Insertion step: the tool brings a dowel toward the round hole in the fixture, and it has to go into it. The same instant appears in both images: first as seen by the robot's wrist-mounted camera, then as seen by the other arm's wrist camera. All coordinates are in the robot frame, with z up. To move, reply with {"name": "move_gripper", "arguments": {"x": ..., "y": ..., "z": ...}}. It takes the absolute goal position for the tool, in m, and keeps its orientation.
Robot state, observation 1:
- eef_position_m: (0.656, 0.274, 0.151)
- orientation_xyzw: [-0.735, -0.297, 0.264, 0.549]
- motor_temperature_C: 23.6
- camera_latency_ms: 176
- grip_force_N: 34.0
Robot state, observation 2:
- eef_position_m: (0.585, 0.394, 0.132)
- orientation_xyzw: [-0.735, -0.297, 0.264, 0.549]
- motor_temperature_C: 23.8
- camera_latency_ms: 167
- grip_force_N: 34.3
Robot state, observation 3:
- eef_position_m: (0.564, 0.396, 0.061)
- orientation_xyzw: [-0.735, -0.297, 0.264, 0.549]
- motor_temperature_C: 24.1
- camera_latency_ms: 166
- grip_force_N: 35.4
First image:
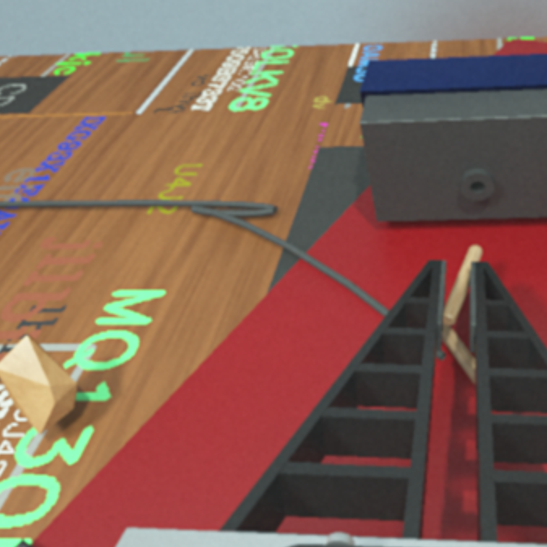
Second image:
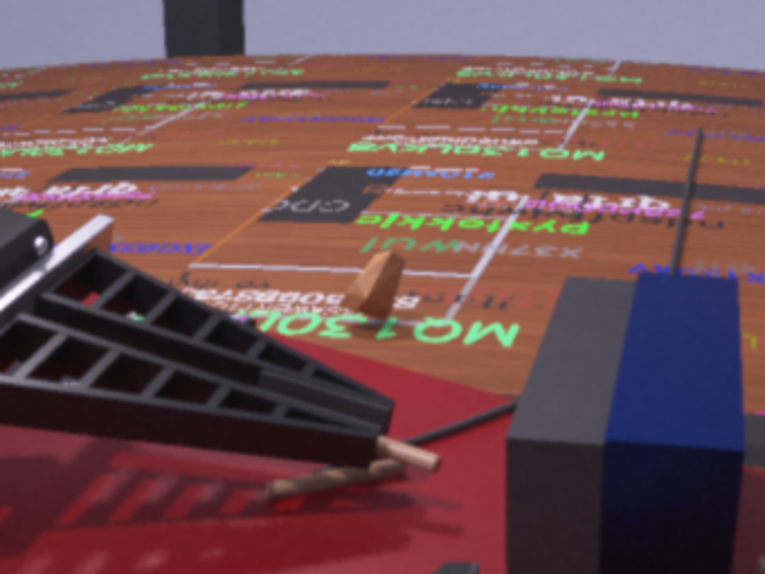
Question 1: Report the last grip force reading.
35.4 N
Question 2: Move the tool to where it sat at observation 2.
{"name": "move_gripper", "arguments": {"x": 0.585, "y": 0.394, "z": 0.132}}
